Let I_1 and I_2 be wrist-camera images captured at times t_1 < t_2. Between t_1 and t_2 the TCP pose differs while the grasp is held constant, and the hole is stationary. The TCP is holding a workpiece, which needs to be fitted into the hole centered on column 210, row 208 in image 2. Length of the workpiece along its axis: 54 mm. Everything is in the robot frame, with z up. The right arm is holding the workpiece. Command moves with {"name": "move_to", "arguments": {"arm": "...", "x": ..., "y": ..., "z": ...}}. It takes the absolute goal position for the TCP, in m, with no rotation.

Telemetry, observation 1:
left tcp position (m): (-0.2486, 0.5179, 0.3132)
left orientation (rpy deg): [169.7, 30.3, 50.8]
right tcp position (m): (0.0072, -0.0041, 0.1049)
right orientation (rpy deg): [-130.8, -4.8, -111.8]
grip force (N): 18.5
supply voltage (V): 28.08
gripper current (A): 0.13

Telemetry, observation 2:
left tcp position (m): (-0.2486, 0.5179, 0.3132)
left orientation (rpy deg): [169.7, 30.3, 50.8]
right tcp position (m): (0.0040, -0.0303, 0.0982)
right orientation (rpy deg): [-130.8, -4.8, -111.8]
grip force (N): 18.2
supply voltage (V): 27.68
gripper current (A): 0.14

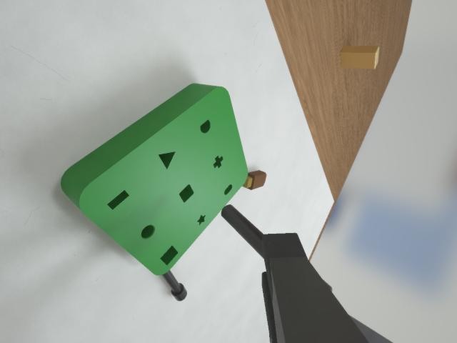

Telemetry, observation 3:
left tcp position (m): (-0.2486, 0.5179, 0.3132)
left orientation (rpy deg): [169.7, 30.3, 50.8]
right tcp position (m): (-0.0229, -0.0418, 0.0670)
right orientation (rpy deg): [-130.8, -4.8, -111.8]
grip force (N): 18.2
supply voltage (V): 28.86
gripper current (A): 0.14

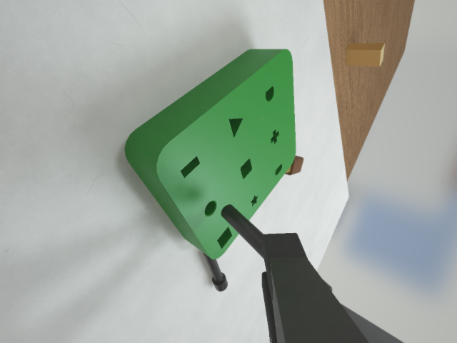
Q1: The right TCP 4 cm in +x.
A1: {"name": "move_to", "arguments": {"arm": "right", "x": 0.0171, "y": -0.0418, "z": 0.0670}}
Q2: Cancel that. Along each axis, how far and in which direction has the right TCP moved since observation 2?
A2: (-0.0269, -0.0115, -0.0312)
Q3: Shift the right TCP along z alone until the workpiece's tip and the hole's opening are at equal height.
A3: {"name": "move_to", "arguments": {"arm": "right", "x": -0.0229, "y": -0.0418, "z": 0.0566}}
